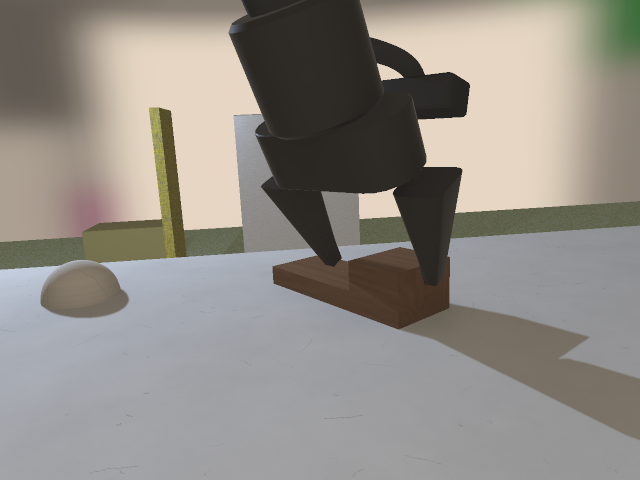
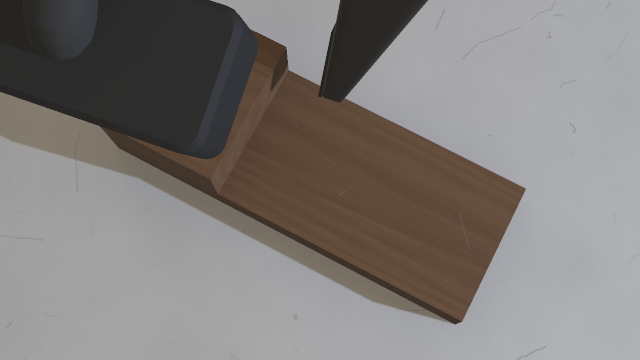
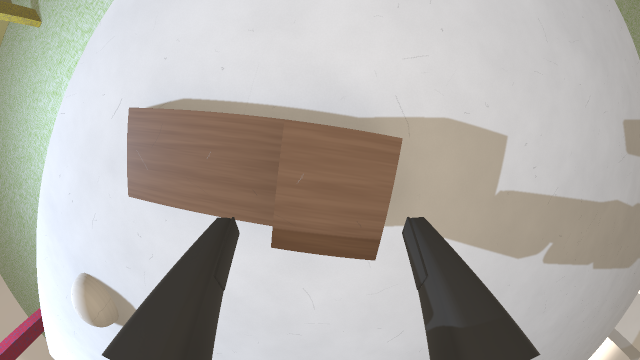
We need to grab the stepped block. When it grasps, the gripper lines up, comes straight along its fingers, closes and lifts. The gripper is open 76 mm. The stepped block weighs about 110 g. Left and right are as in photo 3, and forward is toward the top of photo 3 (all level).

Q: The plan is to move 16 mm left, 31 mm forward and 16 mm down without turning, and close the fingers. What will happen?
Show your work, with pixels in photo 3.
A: Open fingertips: [213, 153] and [368, 151]
Their height above the table: 17 mm
Way in: a finger hits the stepped block at [376, 195].
Answer: A finger hits the stepped block on the way in.
